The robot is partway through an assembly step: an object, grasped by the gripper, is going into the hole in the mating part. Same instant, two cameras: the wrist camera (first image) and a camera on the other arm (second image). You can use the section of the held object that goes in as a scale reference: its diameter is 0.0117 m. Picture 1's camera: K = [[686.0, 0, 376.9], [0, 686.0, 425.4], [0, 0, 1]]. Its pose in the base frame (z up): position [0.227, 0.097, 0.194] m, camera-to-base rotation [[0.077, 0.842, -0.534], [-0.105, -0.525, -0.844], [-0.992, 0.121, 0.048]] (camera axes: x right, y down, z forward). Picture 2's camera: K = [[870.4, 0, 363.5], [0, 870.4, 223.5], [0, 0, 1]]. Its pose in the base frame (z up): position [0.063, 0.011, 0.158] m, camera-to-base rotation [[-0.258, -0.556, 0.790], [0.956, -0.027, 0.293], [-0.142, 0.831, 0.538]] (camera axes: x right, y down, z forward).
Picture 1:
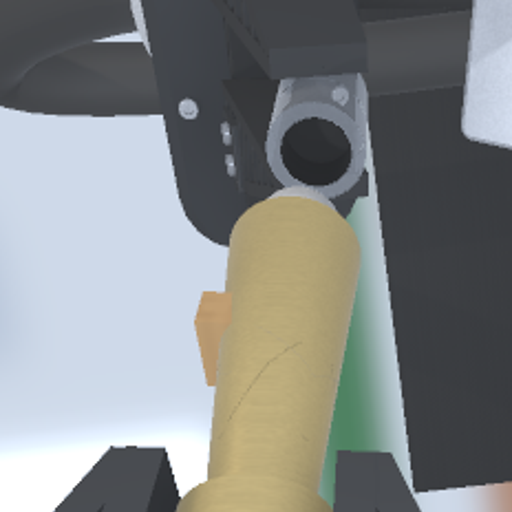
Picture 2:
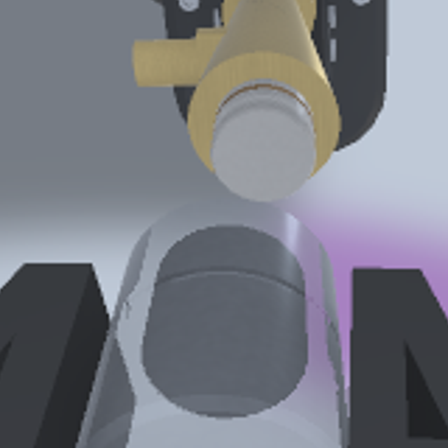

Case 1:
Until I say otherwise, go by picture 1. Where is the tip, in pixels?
(300, 221)
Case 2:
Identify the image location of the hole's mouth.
(316, 153)
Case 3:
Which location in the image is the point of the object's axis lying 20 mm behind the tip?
(288, 305)
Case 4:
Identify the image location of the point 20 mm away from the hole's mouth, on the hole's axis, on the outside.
(308, 212)
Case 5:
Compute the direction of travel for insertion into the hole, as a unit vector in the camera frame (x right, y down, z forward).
[0.00, -0.74, 0.68]
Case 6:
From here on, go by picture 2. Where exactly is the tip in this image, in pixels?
(263, 157)
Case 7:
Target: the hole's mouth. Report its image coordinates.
(231, 288)
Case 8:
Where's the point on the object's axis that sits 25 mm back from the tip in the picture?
(266, 77)
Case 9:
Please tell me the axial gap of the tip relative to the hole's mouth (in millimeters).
26
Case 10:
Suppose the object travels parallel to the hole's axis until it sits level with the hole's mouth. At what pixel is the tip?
(258, 293)
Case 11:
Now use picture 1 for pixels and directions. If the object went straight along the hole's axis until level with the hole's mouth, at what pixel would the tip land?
(312, 140)
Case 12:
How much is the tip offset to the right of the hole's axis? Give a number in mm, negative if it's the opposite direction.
-1
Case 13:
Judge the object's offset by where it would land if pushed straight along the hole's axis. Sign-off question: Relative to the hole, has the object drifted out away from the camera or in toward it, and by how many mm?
In toward the camera, 2 mm
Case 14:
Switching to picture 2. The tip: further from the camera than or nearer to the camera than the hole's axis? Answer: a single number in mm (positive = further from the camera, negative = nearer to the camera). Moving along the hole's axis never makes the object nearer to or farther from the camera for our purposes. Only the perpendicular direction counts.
0
